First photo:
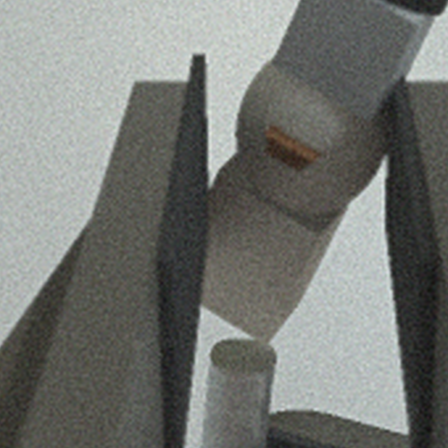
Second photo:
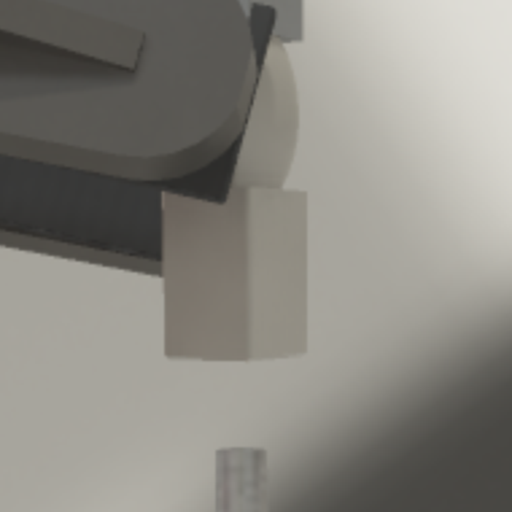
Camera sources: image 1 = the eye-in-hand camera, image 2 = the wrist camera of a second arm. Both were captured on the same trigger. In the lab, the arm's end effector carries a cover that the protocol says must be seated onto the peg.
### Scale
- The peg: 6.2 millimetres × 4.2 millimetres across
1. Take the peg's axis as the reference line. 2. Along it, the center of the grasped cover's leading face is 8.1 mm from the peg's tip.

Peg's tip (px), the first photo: (243, 355)
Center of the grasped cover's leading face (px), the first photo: (235, 293)
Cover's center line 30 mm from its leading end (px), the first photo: (362, 23)
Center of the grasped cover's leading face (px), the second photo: (236, 357)
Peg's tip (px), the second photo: (241, 453)
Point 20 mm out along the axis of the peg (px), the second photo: (239, 210)
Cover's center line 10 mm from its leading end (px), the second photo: (236, 232)
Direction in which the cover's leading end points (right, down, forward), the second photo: [0.00, 0.97, 0.25]
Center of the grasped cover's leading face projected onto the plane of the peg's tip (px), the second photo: (237, 455)
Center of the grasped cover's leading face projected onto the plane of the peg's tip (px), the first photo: (228, 358)
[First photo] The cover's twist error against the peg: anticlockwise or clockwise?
The twist error is clockwise.
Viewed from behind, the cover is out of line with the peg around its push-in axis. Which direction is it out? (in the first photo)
Clockwise
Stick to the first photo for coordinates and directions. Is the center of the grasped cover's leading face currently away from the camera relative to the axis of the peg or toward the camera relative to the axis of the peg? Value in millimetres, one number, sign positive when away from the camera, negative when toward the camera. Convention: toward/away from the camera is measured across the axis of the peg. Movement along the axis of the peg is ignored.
-0.5
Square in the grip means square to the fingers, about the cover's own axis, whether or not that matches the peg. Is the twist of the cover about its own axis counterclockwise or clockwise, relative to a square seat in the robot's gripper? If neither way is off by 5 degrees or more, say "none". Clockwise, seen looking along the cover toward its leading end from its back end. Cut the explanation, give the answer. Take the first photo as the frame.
Clockwise
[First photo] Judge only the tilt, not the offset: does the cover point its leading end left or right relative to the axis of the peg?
Left
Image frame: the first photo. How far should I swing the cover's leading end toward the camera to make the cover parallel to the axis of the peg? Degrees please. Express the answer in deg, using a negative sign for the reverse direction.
-2
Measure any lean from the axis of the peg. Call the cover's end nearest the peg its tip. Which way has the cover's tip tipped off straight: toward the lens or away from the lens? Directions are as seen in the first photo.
Toward the lens, by 2°.
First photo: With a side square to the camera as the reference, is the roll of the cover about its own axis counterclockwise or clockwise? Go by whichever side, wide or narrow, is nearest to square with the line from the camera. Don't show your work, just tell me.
Clockwise
